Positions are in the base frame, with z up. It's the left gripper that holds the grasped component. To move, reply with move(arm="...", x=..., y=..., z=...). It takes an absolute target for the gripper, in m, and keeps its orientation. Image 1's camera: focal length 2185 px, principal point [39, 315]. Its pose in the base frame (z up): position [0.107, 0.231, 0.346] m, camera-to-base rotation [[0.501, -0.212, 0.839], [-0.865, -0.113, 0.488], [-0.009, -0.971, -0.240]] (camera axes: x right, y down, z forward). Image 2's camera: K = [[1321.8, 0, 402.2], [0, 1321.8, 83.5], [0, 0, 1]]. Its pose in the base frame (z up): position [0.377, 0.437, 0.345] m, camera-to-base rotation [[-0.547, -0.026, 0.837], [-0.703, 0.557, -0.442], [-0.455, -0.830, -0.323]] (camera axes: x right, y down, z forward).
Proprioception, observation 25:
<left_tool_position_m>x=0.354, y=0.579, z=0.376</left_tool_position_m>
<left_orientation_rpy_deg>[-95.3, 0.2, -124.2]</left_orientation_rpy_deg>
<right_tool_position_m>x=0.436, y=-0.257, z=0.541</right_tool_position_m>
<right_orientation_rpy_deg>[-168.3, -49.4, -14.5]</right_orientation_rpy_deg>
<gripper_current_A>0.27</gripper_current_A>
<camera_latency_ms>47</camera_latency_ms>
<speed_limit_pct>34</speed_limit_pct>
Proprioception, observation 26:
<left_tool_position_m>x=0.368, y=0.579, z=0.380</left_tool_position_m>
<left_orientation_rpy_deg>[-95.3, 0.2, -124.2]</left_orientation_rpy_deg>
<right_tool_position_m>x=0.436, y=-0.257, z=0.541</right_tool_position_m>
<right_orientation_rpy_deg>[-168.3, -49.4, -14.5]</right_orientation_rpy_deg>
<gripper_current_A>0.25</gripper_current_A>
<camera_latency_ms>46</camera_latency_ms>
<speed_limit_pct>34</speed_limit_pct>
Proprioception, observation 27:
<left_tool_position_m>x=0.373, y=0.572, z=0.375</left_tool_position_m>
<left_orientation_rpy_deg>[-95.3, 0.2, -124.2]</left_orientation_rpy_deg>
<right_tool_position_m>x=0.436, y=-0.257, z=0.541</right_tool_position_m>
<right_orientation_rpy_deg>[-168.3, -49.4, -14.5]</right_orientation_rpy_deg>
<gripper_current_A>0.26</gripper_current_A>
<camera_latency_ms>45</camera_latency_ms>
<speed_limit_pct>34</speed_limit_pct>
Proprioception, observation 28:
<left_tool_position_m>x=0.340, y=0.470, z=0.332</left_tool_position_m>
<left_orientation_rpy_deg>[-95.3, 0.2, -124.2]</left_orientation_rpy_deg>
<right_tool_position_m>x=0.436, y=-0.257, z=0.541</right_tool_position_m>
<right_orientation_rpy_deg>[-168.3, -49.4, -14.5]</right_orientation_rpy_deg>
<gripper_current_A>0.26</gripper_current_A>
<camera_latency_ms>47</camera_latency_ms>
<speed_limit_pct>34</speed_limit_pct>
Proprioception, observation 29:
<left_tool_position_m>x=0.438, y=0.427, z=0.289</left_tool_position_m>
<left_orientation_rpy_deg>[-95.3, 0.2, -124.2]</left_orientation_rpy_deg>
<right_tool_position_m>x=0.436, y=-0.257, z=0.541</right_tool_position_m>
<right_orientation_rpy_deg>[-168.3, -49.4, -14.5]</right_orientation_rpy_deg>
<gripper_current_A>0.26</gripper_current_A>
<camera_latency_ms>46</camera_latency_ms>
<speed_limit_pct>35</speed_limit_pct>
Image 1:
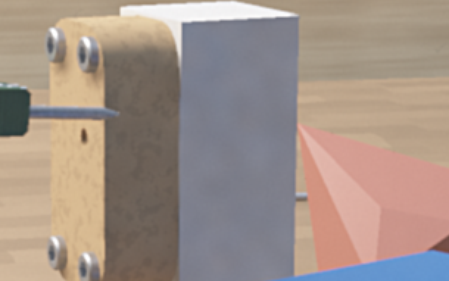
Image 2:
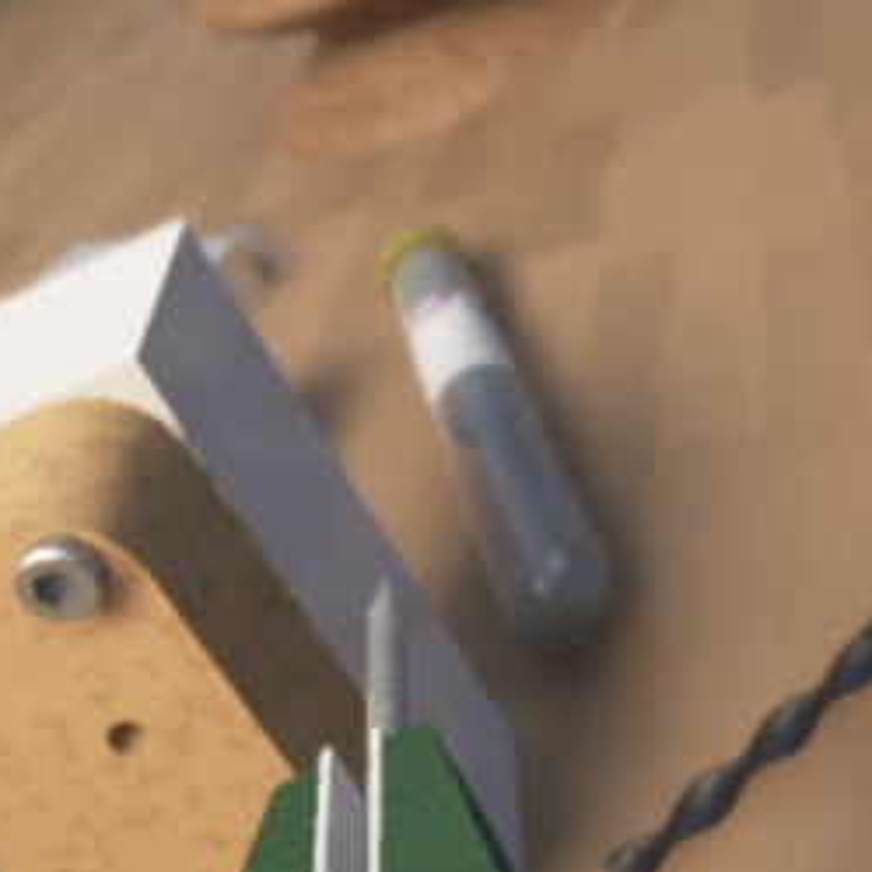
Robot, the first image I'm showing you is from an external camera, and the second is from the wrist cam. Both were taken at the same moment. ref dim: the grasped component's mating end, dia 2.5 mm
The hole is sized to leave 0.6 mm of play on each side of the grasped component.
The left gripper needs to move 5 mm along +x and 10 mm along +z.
move(arm="left", x=0.443, y=0.427, z=0.299)

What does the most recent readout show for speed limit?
35%

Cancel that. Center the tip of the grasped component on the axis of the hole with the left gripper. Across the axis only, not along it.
move(arm="left", x=0.455, y=0.449, z=0.280)

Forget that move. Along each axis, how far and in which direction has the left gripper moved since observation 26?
x=0.070, y=-0.152, z=-0.091
